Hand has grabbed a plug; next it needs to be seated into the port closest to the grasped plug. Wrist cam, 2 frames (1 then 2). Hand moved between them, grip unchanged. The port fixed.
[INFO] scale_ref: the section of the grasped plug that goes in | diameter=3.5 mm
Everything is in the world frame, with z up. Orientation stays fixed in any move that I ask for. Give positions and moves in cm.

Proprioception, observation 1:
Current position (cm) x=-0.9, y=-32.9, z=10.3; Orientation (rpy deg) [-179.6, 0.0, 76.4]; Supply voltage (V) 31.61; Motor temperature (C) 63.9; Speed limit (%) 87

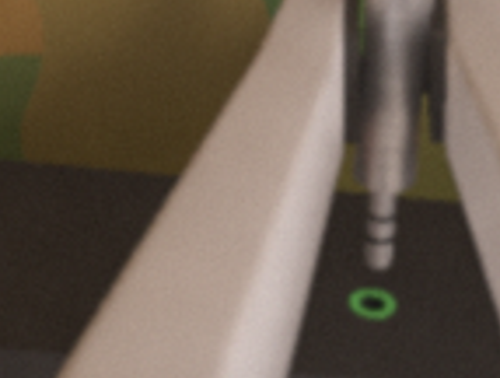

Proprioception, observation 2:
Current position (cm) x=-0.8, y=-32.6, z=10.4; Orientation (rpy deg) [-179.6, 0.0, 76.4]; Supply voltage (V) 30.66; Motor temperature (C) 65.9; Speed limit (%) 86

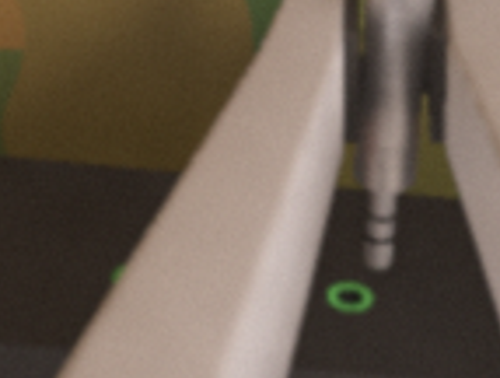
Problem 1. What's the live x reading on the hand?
-0.8 cm

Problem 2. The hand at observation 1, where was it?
x=-0.9, y=-32.9, z=10.3

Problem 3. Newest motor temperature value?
65.9 C
